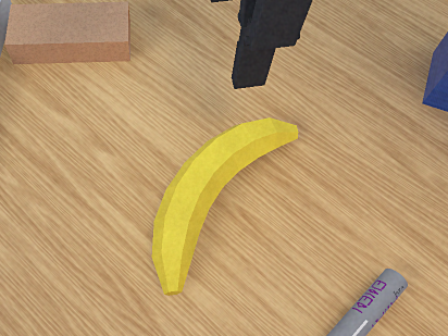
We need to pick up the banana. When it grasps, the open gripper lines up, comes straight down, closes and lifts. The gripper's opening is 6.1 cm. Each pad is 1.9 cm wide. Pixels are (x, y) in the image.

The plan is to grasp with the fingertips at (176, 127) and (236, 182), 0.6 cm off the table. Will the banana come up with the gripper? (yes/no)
yes
